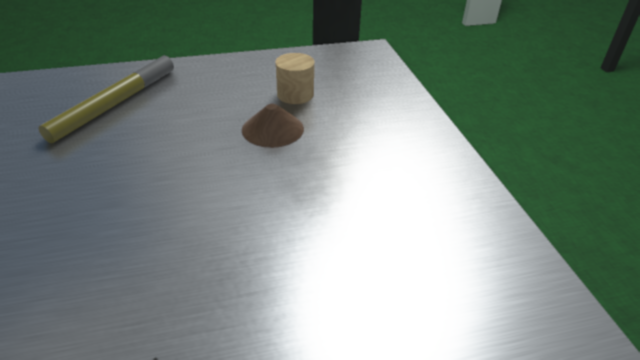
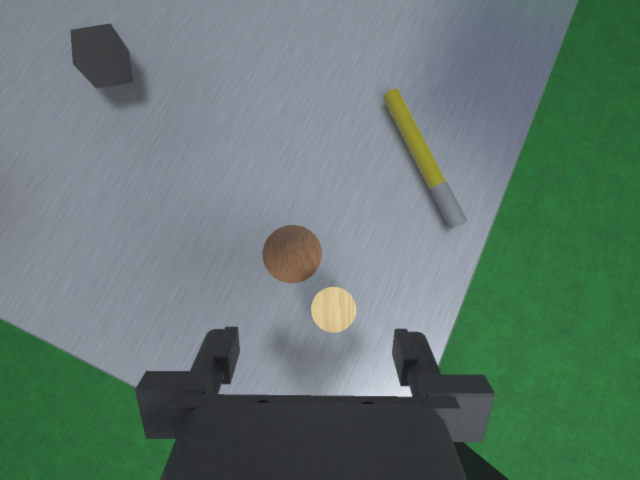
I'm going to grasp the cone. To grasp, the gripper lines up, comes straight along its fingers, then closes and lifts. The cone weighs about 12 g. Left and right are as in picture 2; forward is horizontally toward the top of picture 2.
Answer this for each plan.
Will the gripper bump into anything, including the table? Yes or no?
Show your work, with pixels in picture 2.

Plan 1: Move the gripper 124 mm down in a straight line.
Path of the gripper's tip: [316, 340] to [316, 333]
Height above the table: 148 mm to 24 mm
Nothing is in the way.
Answer: No
